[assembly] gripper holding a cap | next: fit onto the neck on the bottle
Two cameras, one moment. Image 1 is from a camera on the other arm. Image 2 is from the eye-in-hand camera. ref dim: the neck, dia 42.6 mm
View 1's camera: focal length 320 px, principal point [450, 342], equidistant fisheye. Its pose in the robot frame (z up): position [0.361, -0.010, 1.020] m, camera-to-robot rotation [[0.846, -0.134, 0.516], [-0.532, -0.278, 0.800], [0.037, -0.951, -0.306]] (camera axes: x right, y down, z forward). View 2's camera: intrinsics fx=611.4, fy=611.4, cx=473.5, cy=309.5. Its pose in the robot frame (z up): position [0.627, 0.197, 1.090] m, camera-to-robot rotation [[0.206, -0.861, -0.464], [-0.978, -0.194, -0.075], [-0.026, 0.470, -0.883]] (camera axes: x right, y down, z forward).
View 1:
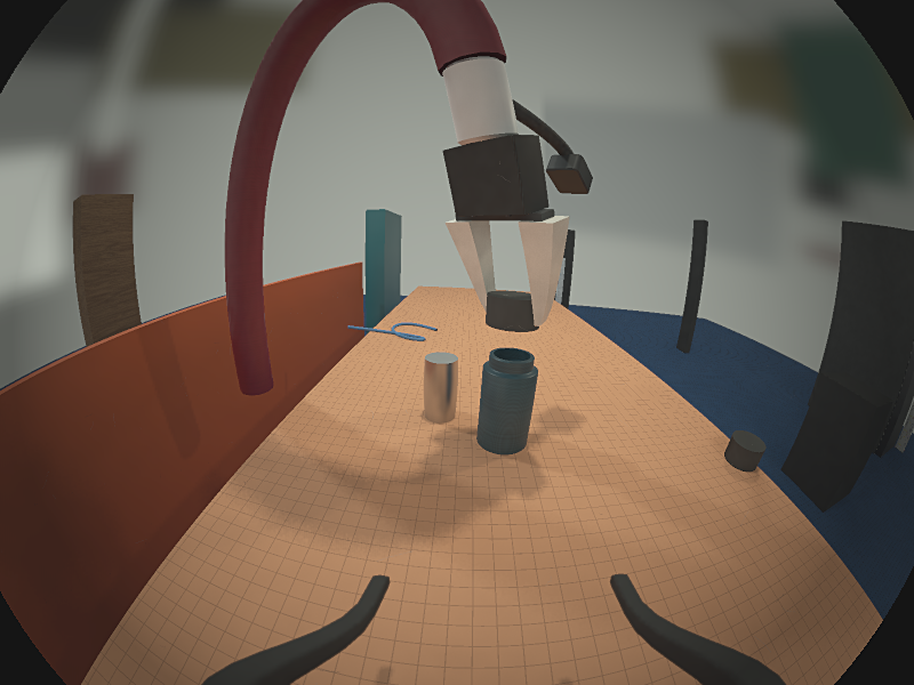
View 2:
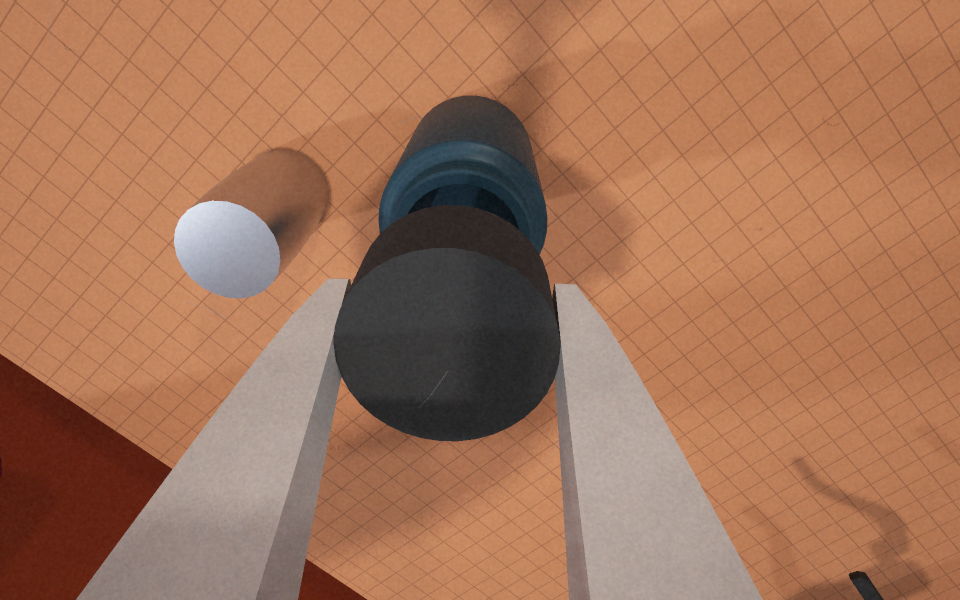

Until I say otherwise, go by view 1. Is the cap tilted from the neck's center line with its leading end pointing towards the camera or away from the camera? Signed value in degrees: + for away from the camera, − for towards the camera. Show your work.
If it were straight, the cap would be seen about 76° from end-on
It's seen about 76° from end-on
Its back end leans 76 - 76 = 0°
Final answer: 0

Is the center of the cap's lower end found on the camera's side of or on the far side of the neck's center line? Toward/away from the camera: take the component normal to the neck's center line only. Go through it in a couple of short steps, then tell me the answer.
View 1: leading end at [512, 324], neck at [512, 354]
View 2: leading end at [453, 296], neck at [460, 241]
Let g be the gap along the axis, d the offset away from view 1's camera, and s the offset to the right in view 1
s ≈ -2.5 mm
In view 1 it looks 26.6 mm out along the axis: 0.94 g + 0.33 d = 26.6
In view 2 it looks 14.1 mm out along the axis: 0.37 g - 0.7 d - 0.61 s = 14.1
Solving: g = 29.2 mm, d = -2.5 mm
Final answer: Camera's side
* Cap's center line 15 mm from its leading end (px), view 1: [513, 308]
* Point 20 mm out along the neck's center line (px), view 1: [514, 333]
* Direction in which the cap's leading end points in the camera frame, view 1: [-0.04, 0.95, 0.31]
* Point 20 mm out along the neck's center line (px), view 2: [457, 269]
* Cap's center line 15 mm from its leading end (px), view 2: [450, 325]
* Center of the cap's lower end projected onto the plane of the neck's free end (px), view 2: [458, 252]
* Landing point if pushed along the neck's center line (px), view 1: [509, 355]
